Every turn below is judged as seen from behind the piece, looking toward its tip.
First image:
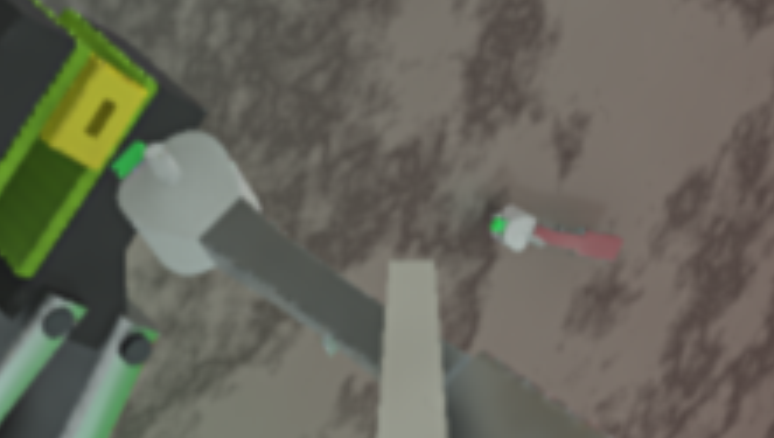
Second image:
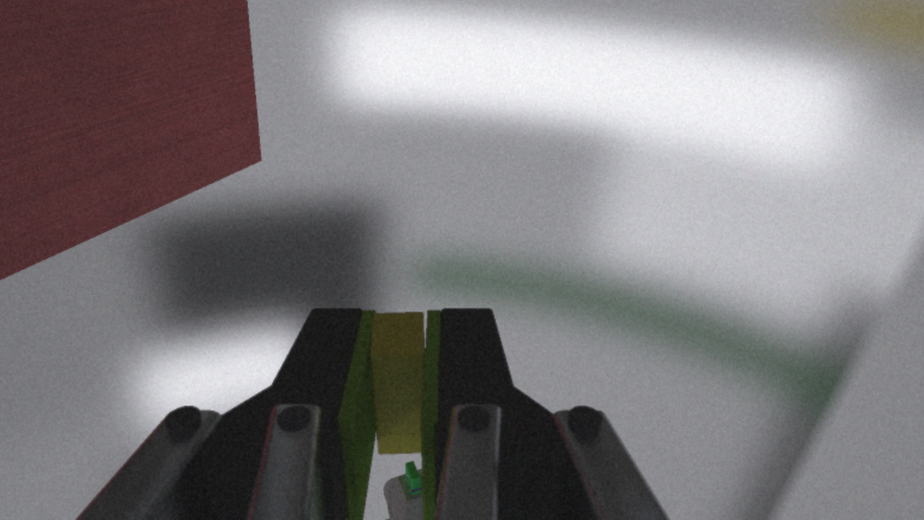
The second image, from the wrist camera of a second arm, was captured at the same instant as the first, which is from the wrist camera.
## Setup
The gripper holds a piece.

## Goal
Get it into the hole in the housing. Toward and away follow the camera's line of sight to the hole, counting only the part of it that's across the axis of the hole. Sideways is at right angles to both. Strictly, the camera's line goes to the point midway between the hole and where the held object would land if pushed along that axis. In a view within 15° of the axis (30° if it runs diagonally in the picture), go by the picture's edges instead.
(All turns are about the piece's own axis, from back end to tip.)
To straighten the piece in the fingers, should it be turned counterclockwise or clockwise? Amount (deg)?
Clockwise, 25.1°
